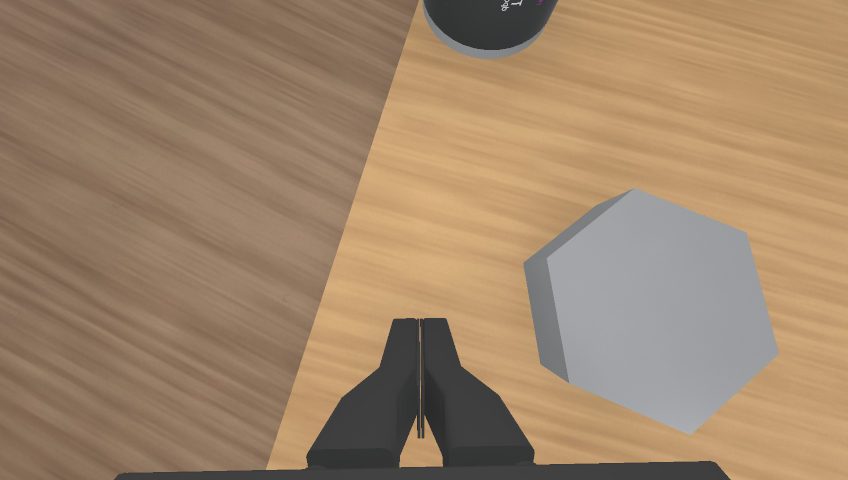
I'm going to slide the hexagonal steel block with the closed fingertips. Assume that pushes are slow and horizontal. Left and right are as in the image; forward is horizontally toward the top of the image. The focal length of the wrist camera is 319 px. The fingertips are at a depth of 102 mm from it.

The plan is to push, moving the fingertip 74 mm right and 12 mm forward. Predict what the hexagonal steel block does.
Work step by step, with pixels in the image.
The push goes from [420, 341] to [645, 302].
In the image, it goes mostly right.
The center of mass is at [636, 303].
The push's line passes through the center of mass.
Pushing right, through the center of mass, slides it with almost no turn.
Answer: It slides along with almost no turn.

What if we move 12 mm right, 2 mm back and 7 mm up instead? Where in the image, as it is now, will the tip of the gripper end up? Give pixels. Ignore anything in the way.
[460, 352]

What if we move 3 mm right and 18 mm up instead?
[432, 353]
